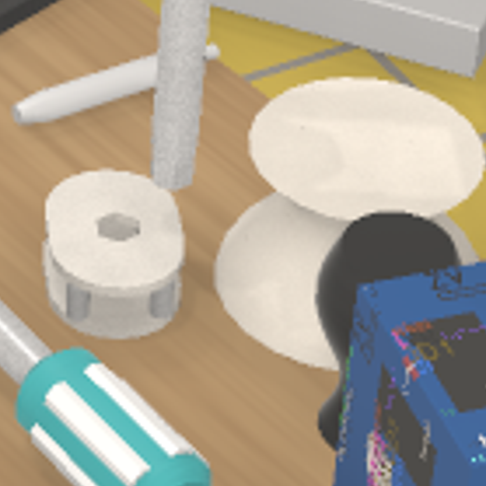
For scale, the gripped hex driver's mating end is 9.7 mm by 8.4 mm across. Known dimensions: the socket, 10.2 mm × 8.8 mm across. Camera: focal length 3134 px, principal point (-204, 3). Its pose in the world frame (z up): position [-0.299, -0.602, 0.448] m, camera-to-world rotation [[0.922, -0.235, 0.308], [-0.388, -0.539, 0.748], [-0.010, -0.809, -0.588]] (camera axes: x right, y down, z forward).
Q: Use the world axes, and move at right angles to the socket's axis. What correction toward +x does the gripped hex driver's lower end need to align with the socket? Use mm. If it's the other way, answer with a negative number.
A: -11
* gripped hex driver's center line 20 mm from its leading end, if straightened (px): (176, 104)

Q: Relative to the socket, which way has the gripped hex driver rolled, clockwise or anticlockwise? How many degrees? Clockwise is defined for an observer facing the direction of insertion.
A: Can't tell exactly from this view: probably between 17° clockwise and 11° anticlockwise. A closer look or another angle would help.

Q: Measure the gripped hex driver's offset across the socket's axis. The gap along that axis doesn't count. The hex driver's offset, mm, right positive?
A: 11 mm

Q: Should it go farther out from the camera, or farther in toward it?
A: Farther in toward the camera, 3 mm.
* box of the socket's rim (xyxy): [96, 212, 139, 241]

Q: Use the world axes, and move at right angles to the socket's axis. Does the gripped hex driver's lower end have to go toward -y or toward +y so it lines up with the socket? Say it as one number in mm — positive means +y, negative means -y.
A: 3
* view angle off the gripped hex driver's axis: 50°

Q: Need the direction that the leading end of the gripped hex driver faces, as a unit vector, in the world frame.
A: [0.01, 0.02, -1.00]
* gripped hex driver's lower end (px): (171, 178)
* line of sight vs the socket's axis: 50°

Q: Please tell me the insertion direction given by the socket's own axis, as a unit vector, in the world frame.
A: [0.00, 0.00, -1.00]
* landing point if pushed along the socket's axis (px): (167, 221)
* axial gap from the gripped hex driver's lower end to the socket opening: 12 mm
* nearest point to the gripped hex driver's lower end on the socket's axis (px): (120, 184)
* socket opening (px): (117, 226)
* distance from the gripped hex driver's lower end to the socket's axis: 11 mm
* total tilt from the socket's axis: 1°
